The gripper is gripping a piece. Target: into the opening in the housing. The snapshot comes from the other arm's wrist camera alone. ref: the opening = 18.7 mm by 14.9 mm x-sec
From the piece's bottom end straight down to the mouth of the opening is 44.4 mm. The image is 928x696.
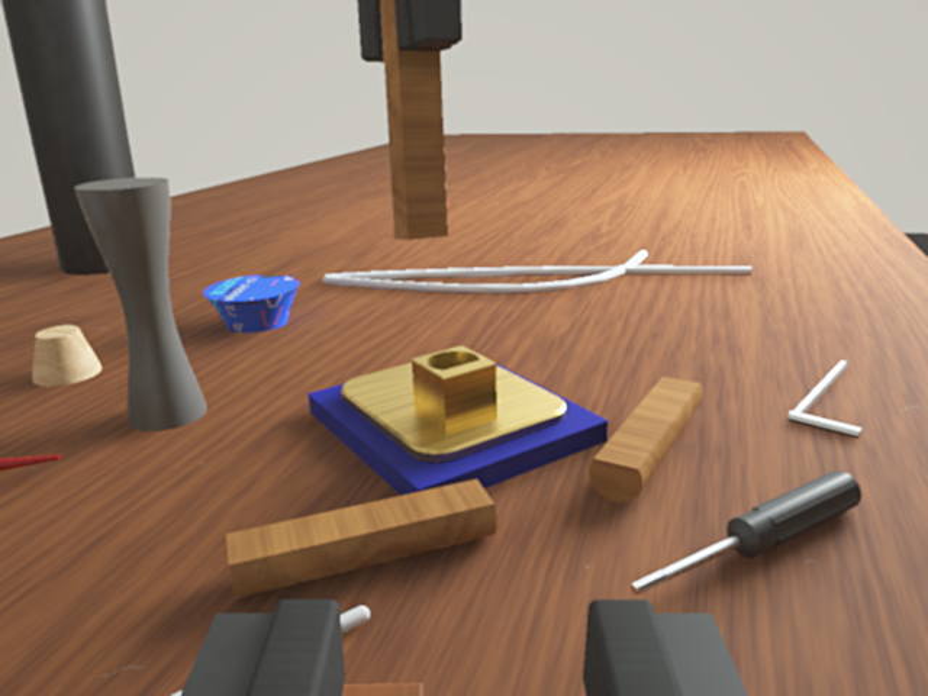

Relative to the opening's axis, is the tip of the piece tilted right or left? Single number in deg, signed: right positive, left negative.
0
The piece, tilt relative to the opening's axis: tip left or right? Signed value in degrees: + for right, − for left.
0
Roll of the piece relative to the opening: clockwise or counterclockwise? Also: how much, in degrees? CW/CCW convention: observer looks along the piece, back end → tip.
Clockwise, 3 degrees
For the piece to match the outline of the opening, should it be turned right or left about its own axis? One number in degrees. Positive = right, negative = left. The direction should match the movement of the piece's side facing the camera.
+3
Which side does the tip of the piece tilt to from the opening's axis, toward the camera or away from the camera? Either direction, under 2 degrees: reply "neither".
Toward
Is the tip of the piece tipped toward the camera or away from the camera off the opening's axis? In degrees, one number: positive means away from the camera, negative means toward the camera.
-6
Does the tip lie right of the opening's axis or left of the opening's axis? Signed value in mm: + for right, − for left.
-9
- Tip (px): (421,236)
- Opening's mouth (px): (453,360)
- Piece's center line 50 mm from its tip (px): (413,73)
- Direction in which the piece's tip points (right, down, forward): [0.04, 0.97, 0.26]
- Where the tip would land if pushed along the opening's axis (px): (428,363)
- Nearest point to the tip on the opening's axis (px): (447,234)
